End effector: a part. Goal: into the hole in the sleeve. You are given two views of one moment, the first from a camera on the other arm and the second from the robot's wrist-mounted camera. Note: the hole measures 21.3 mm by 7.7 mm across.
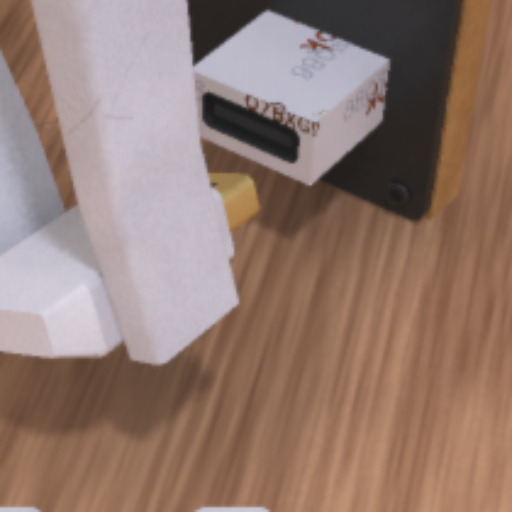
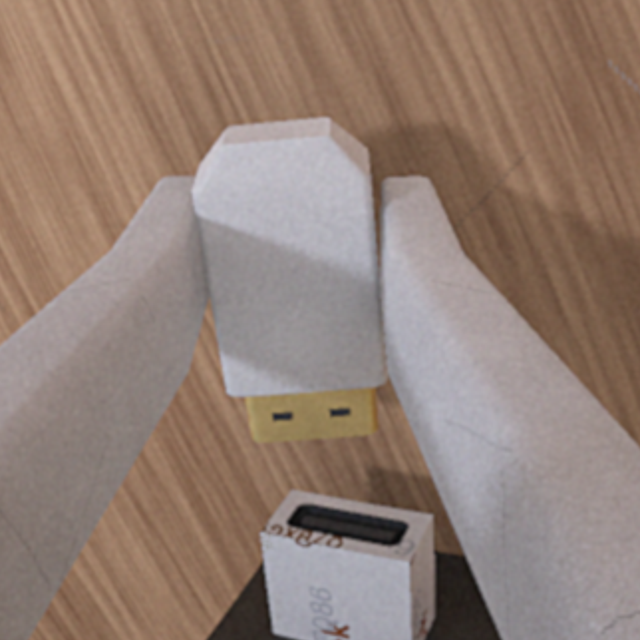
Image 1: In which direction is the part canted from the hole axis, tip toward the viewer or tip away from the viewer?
Away
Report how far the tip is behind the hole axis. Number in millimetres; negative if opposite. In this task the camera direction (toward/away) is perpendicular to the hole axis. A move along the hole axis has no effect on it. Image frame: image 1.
-2.6
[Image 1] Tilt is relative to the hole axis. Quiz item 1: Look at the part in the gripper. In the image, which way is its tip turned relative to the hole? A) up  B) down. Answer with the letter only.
B
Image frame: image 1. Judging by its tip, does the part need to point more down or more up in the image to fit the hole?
up
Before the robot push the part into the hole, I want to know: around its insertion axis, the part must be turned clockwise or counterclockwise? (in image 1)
Clockwise
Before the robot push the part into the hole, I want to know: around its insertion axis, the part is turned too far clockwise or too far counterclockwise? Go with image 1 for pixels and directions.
Too far counterclockwise
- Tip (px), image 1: [208, 191]
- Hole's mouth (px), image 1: [249, 127]
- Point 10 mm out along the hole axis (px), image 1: [218, 154]
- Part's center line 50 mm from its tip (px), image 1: [23, 324]
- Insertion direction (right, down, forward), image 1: [0.58, -0.59, 0.56]
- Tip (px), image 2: [315, 426]
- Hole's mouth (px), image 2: [347, 524]
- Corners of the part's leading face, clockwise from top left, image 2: [254, 417], [377, 408], [379, 435], [251, 444]
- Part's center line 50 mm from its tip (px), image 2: [279, 146]
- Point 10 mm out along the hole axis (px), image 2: [344, 478]
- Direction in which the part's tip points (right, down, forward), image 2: [0.09, 0.92, 0.38]
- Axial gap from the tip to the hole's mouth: 19.5 mm
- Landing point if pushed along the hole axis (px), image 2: [322, 518]
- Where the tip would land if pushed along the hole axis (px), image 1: [271, 138]
